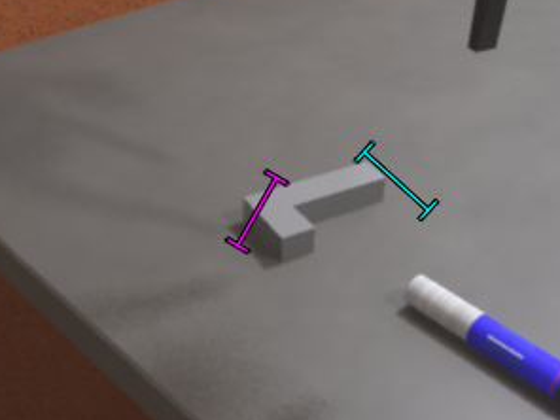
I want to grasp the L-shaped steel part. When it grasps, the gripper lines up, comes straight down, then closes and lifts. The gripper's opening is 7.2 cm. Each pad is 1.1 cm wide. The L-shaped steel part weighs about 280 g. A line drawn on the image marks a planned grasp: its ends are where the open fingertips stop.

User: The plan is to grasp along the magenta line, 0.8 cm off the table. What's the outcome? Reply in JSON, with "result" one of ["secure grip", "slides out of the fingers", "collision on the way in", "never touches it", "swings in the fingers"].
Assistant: {"result": "slides out of the fingers"}
